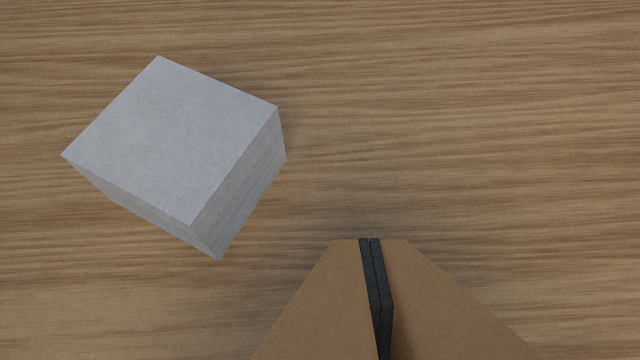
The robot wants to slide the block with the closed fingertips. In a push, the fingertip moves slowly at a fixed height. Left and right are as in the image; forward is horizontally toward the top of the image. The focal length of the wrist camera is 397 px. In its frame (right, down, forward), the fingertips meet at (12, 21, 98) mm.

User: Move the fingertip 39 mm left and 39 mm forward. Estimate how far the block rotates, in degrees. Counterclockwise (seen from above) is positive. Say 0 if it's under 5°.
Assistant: 13
